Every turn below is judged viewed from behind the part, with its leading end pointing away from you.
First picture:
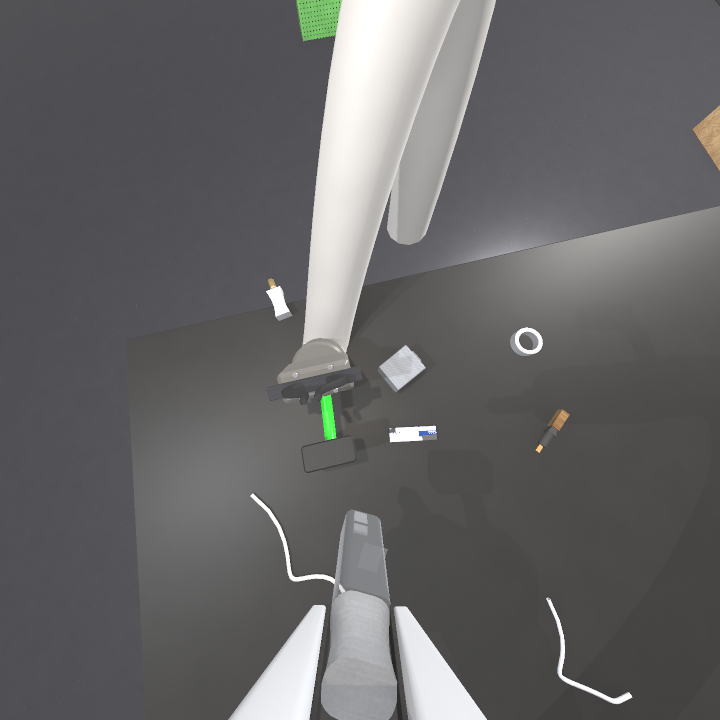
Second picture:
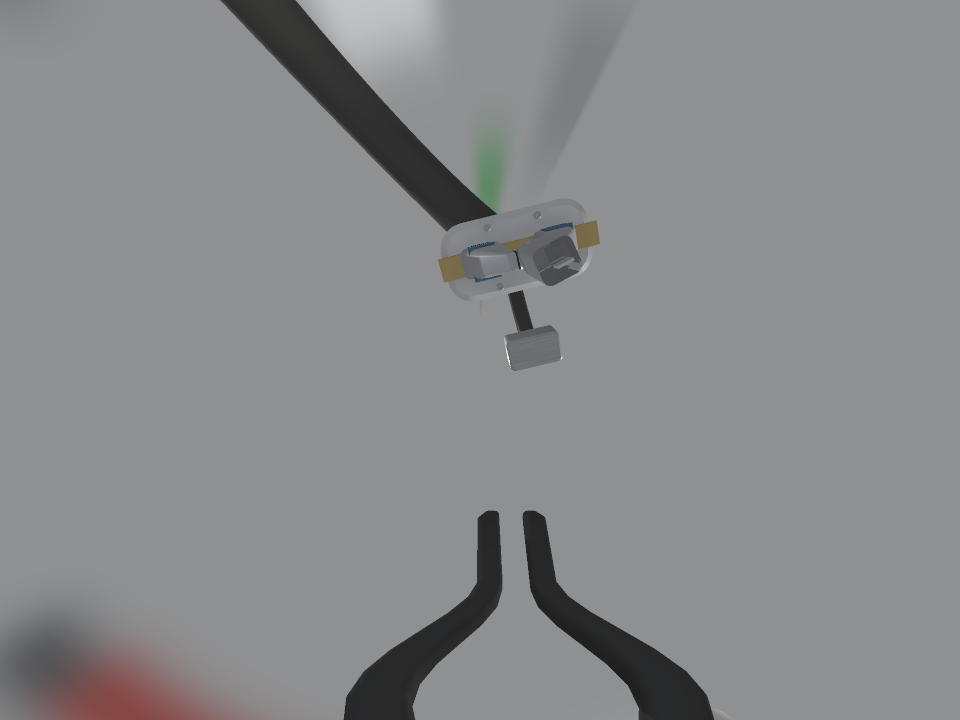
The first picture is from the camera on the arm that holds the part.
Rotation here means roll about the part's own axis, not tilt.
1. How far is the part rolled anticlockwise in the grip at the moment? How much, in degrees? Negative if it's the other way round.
-15

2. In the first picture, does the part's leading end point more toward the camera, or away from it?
away
